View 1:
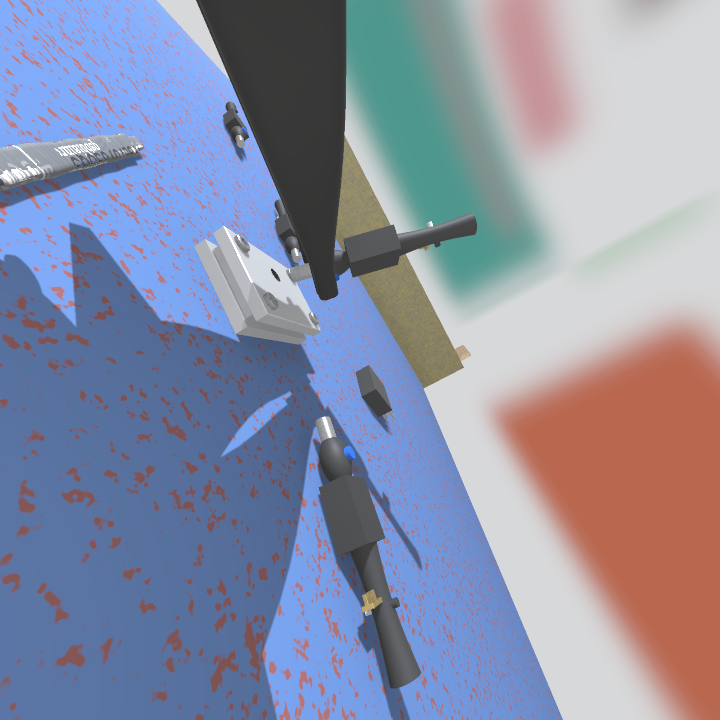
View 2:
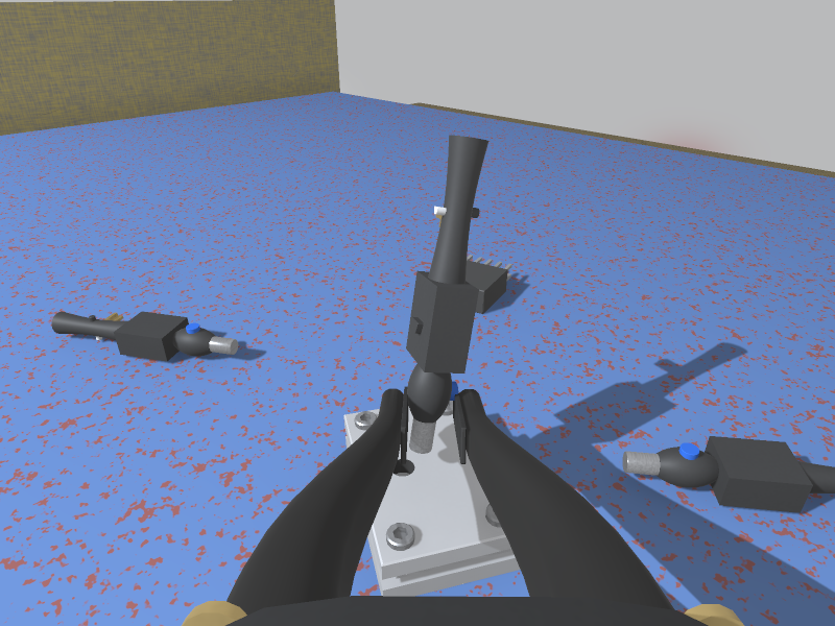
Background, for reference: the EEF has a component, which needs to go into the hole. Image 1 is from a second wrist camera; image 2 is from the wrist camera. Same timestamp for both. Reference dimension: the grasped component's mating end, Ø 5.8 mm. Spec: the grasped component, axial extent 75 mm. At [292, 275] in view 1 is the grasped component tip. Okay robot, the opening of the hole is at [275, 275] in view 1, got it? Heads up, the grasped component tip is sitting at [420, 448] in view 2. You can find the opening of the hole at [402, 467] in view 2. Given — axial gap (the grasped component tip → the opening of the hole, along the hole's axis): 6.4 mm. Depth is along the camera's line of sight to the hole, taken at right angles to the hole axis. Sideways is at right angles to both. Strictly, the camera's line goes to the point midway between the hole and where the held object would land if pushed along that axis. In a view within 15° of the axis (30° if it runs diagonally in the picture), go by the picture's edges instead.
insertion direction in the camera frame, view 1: [-0.86, 0.48, 0.18]
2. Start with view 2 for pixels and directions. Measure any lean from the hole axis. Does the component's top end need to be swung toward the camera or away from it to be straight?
The top end needs to be swung toward the camera.
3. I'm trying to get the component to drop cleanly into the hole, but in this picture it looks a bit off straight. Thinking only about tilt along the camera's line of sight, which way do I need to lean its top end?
Toward the camera
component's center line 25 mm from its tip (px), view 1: [351, 258]
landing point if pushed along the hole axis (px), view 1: [279, 283]
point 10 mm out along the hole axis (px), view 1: [295, 262]
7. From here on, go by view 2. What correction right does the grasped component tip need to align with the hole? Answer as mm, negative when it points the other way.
-4.5
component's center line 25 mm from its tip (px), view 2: [435, 354]
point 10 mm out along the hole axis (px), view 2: [402, 437]
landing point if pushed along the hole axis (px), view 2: [420, 467]
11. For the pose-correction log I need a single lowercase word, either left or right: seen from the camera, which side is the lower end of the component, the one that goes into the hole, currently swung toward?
left
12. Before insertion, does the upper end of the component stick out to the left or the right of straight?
right
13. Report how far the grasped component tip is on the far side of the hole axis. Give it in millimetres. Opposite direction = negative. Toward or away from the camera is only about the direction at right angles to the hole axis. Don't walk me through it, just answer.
0.1
